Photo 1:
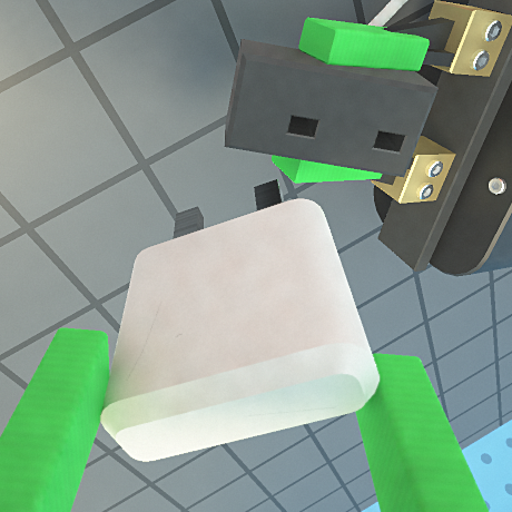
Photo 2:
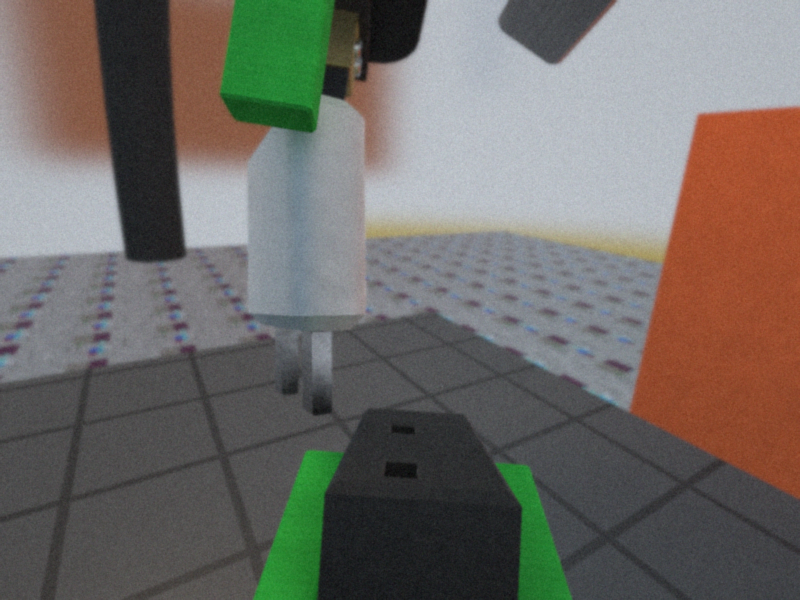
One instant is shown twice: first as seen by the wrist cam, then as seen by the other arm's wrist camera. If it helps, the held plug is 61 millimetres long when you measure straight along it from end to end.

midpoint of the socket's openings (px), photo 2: (402, 444)
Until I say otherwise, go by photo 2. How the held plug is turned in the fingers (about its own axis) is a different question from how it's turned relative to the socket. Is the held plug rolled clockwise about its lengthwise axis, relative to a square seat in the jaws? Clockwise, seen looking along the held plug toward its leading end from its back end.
no
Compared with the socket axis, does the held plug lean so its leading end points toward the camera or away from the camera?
away
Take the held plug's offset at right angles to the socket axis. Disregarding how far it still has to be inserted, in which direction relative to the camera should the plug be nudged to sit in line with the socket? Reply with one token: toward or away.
toward
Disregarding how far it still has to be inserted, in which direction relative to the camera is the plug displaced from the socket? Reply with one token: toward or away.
away
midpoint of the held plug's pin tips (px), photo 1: (228, 201)
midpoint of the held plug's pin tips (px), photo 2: (300, 401)
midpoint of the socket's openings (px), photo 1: (346, 134)
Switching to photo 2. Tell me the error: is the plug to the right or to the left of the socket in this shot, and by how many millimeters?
To the left, 20 millimeters
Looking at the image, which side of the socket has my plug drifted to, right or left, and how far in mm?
Left, 20 mm
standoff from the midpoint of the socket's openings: 1 mm
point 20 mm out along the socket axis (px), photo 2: (409, 323)
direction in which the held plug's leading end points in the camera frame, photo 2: [0.01, 1.00, -0.01]
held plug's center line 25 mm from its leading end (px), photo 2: (299, 290)
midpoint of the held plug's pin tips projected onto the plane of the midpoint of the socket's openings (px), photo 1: (228, 199)
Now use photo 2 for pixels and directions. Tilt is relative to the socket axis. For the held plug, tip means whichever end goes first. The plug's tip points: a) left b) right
b
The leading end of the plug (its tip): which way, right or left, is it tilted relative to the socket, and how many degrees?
Right, 4.3°
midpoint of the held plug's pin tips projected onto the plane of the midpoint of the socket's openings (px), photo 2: (300, 405)
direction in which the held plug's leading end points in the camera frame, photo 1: [-0.01, -0.51, 0.86]
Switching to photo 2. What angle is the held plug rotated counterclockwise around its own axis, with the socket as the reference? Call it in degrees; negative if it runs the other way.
31.8
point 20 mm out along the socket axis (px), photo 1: (367, 169)
